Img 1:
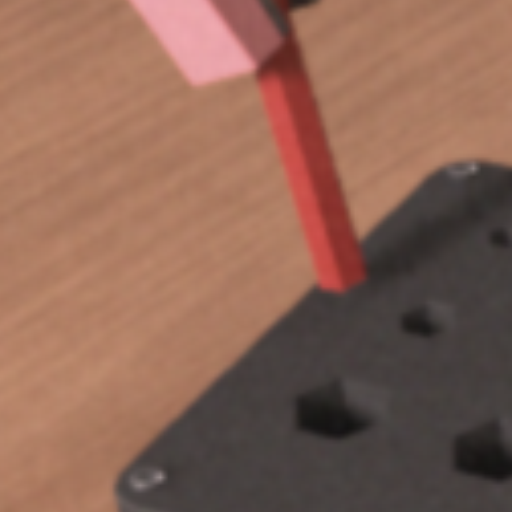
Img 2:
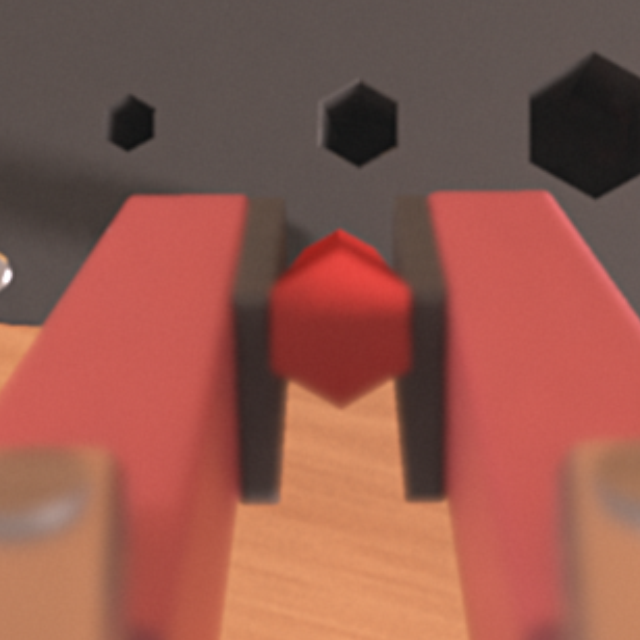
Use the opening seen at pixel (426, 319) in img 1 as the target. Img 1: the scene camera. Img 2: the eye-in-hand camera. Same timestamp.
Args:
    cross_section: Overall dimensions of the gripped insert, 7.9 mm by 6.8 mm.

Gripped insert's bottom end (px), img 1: x=343, y=275
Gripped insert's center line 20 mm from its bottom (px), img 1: x=310, y=168
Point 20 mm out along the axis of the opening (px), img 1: x=413, y=208
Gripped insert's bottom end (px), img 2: x=339, y=268
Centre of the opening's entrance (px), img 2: x=358, y=124
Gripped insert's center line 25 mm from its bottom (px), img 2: x=339, y=283
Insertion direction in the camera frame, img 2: [0.07, 0.14, 0.99]
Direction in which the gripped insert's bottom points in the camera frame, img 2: [0.00, 0.04, 1.00]
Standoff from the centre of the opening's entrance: 3 mm
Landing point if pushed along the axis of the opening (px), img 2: x=341, y=270
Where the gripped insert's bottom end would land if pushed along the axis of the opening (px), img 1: x=345, y=293

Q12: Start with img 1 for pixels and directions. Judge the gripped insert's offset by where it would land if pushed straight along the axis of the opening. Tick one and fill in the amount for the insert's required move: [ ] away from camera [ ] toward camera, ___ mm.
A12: Toward camera, 10 mm

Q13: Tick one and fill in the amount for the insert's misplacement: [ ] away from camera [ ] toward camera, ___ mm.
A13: Away from camera, 10 mm

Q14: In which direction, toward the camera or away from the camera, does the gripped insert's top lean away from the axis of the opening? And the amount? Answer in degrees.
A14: 0 degrees

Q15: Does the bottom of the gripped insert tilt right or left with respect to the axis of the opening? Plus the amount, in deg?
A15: 7 degrees right

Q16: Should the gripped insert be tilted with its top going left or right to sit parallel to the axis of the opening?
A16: Right

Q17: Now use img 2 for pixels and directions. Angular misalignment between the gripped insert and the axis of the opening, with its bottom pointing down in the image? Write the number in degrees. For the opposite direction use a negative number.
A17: -6

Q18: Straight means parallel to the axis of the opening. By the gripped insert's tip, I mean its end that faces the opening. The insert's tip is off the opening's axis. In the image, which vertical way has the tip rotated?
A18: Up

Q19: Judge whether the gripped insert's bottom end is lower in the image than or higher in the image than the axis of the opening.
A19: Lower

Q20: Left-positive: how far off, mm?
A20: 2 mm

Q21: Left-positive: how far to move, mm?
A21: -2 mm
